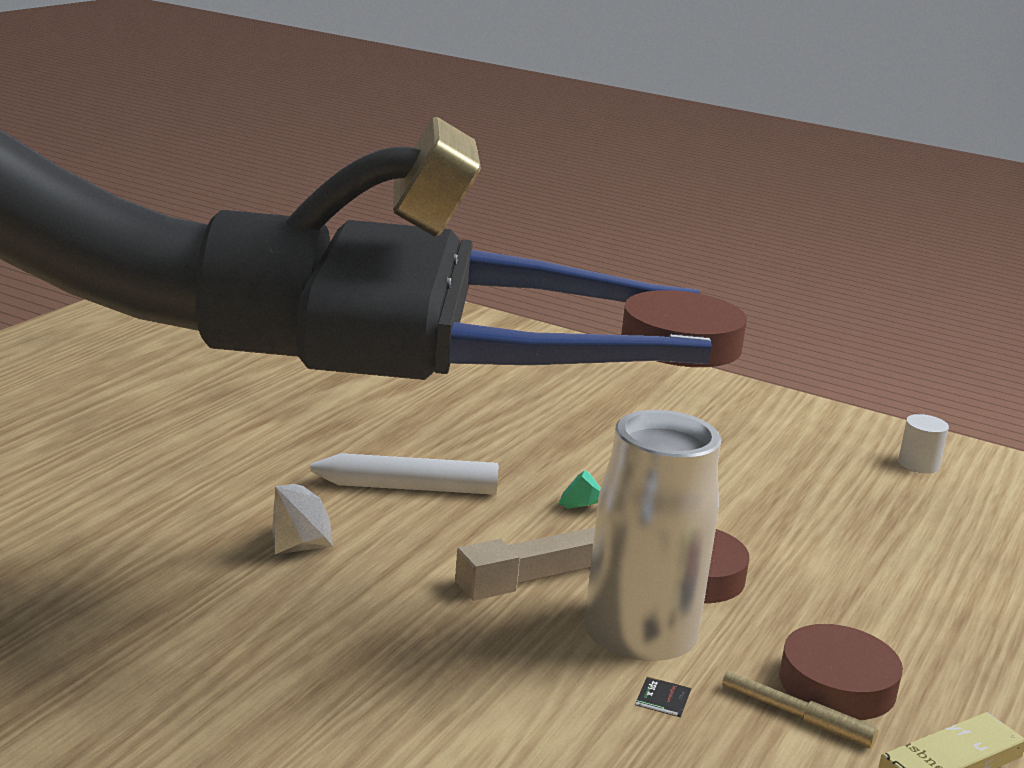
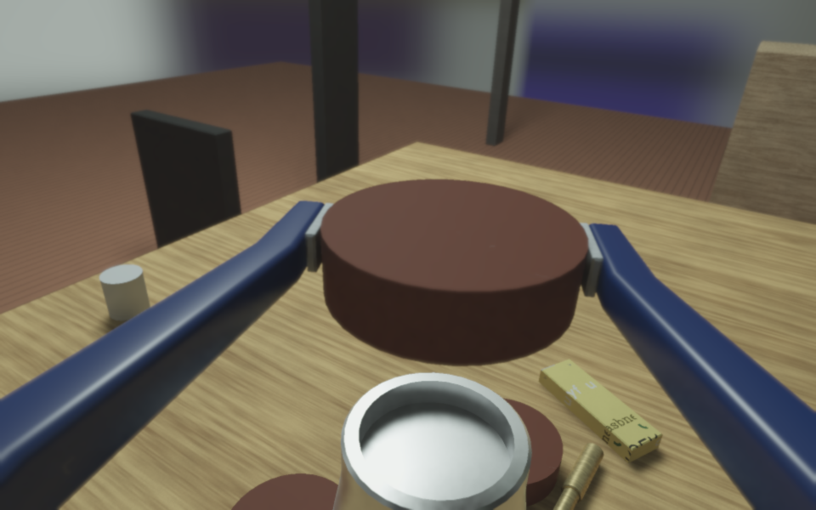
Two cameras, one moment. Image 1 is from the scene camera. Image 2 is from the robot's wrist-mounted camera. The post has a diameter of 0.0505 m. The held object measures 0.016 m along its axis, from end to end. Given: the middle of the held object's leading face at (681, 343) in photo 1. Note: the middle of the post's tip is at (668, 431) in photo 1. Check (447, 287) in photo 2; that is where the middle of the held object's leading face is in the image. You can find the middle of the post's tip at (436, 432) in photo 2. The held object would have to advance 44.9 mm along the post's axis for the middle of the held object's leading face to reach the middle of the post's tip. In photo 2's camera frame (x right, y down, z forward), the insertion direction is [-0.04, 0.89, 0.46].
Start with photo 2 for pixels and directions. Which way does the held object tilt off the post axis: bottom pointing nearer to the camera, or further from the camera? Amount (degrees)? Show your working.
If it were straight, the held object would be seen about 59° from end-on
It's seen about 59° from end-on
Its top leans 59 - 59 = 0°
So: 0 degrees

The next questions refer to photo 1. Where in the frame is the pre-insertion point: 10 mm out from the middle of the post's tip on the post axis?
(671, 412)

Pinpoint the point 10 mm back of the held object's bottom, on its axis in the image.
(684, 323)

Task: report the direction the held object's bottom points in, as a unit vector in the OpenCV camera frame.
[-0.08, 0.92, 0.39]

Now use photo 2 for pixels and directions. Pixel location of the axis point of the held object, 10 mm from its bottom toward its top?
(450, 248)

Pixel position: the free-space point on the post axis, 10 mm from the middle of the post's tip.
(438, 404)

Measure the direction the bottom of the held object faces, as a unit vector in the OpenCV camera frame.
[-0.03, 0.89, 0.46]

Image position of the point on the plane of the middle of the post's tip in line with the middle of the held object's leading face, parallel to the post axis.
(436, 432)

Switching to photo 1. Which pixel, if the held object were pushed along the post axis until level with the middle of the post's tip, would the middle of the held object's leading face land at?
(669, 431)
